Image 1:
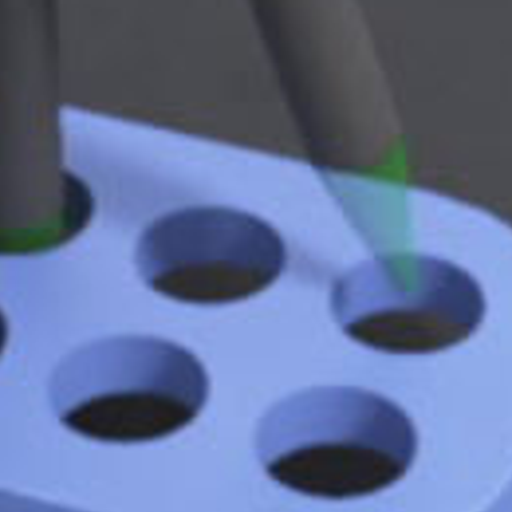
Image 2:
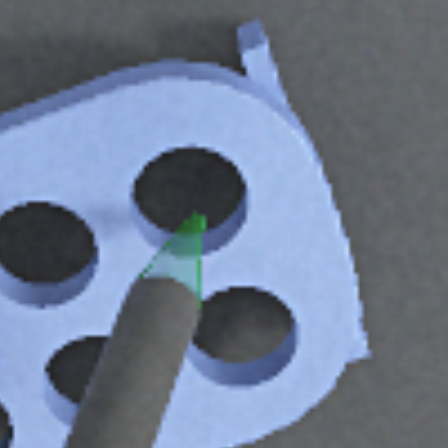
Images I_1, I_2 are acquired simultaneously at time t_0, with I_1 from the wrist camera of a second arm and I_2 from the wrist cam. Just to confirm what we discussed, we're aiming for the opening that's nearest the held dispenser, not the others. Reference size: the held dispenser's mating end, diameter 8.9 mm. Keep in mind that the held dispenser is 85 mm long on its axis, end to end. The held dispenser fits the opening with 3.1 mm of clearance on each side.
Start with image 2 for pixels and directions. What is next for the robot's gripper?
Swing the held dispenser's tail end 14 degrees right and 10 degrees towards the camera, pivoting on its tip. Then slide it straight in.
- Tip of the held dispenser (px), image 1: (407, 290)
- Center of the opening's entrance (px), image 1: (407, 302)
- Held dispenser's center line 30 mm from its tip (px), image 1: (317, 43)
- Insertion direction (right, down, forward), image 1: [-0.03, 0.87, 0.49]
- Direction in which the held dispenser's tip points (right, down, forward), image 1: [0.27, 0.84, 0.47]
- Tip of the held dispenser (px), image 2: (196, 219)
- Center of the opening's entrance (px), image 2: (189, 202)
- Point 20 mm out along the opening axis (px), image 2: (193, 269)
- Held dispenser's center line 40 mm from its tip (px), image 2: (118, 421)
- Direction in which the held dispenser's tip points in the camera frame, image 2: [0.28, -0.67, 0.69]
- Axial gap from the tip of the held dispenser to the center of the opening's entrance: 2.6 mm
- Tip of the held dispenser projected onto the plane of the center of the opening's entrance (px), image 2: (195, 210)
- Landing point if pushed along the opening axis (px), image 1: (406, 311)

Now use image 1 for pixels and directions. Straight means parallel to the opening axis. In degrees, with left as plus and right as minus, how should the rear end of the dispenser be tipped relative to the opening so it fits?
-17°
